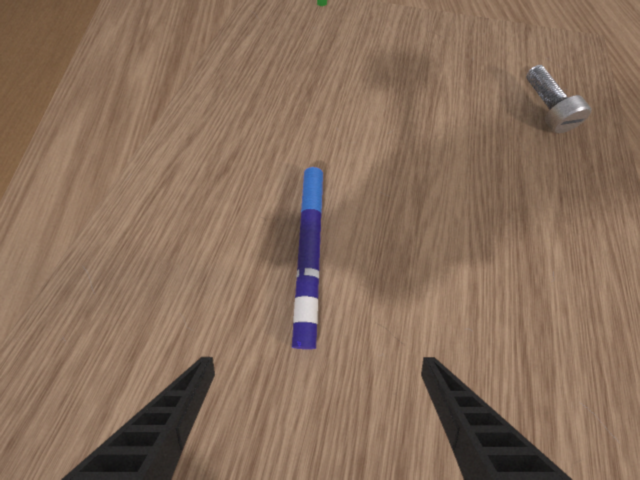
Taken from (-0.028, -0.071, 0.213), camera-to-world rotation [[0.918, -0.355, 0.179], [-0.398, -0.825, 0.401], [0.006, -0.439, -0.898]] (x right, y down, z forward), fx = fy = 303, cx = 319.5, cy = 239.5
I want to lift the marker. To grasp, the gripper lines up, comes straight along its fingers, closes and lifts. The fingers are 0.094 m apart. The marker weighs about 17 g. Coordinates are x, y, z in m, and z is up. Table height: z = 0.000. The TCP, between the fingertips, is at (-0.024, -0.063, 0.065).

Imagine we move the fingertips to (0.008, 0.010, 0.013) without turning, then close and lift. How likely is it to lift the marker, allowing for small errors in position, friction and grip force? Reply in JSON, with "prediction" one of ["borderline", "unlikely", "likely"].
{"prediction": "borderline"}
